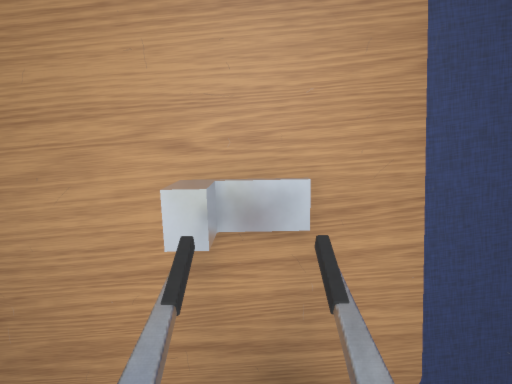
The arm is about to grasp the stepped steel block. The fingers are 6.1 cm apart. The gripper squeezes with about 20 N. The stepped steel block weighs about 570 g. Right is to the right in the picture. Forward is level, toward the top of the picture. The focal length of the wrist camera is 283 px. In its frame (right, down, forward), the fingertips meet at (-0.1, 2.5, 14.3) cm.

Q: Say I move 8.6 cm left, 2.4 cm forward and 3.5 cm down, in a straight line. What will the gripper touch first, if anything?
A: The stepped steel block
